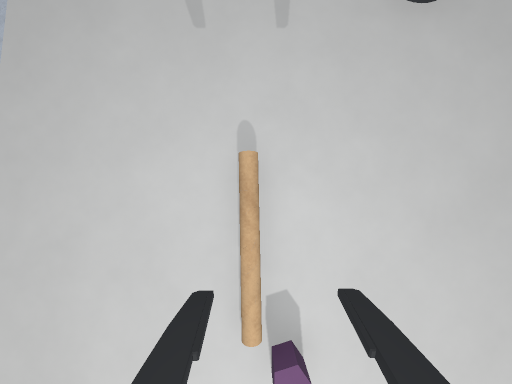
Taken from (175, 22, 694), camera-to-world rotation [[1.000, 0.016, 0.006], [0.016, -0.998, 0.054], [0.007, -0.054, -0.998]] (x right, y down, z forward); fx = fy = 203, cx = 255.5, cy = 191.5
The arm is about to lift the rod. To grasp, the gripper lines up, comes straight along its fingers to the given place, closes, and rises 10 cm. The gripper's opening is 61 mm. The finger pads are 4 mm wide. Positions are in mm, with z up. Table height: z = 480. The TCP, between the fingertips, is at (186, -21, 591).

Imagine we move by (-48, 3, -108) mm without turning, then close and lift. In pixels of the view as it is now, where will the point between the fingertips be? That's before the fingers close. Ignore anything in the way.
(218, 241)

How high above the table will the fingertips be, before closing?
3 mm

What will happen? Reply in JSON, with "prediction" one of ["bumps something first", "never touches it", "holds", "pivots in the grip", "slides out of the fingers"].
{"prediction": "bumps something first"}

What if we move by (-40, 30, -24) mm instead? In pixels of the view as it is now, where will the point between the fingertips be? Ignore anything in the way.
(207, 224)

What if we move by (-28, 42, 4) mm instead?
(219, 206)

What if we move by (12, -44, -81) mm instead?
(279, 303)
